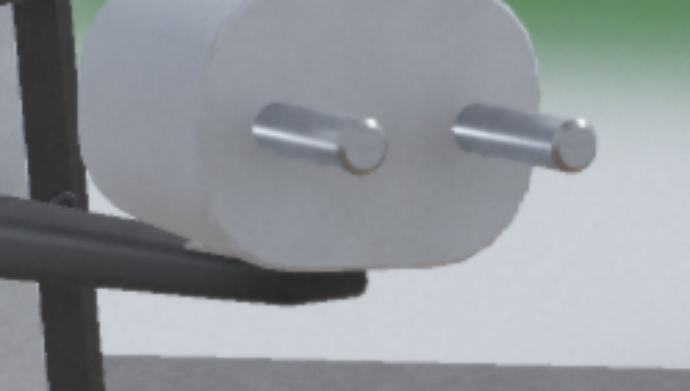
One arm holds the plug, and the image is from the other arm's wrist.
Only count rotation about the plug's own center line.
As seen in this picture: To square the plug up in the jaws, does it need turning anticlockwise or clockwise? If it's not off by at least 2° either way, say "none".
anticlockwise
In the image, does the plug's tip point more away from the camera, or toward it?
toward
